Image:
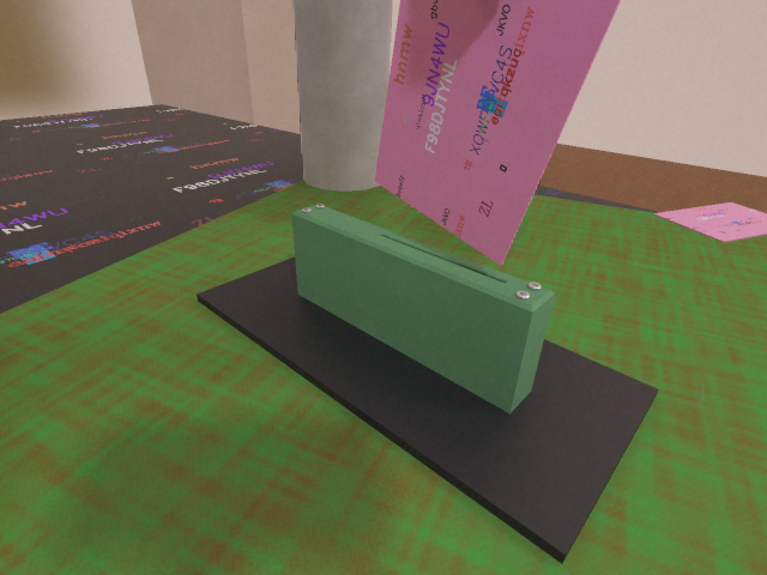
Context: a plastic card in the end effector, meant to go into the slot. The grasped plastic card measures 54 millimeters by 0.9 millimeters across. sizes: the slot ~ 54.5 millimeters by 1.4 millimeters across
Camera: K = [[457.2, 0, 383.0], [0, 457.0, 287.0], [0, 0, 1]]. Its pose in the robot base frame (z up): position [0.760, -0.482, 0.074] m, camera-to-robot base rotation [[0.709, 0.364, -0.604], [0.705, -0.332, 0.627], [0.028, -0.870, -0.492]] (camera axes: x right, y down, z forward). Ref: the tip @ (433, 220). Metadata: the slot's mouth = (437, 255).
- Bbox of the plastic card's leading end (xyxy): [377, 182, 498, 263]
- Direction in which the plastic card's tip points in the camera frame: [-0.14, 0.68, 0.72]
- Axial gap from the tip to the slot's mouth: 15.3 mm
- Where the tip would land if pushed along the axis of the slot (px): (430, 262)

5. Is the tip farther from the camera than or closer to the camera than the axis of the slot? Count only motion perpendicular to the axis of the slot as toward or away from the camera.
Closer

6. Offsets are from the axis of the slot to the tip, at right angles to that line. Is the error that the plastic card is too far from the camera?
No

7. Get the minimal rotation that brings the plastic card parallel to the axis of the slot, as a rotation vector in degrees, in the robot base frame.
[-8, -16, 0]

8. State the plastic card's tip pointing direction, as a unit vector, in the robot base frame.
[-0.28, 0.13, -0.95]

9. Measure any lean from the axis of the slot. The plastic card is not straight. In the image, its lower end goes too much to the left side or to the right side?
left

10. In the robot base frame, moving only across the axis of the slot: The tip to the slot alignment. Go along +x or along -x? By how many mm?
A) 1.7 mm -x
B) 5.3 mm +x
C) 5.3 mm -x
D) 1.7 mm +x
A

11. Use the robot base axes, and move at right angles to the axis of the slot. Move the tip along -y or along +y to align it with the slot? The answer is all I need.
+y

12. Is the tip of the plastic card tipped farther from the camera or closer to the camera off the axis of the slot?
Farther

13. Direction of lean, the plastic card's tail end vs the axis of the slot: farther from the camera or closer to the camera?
Closer
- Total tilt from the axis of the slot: 18 degrees
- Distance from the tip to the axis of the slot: 6.2 mm
